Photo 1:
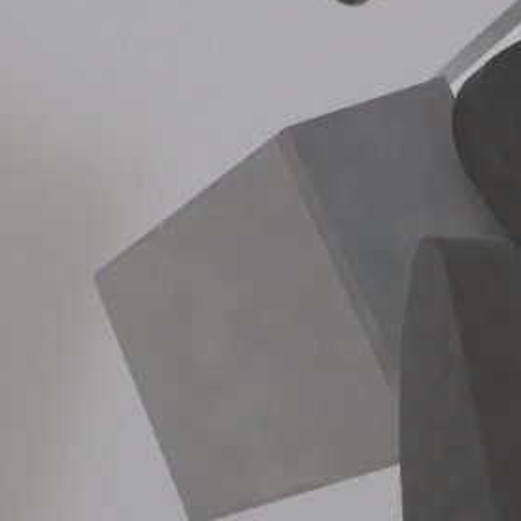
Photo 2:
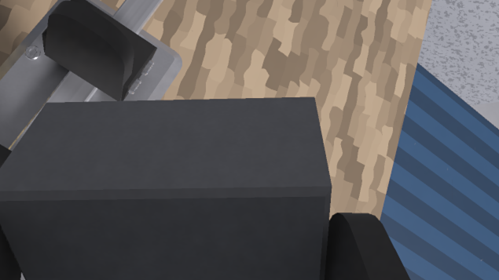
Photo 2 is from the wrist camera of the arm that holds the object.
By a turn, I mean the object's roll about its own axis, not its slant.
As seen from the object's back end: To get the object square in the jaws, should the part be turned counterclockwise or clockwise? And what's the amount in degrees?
Clockwise, 6°

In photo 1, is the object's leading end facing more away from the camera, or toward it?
Toward

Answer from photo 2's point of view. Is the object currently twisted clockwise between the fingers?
No
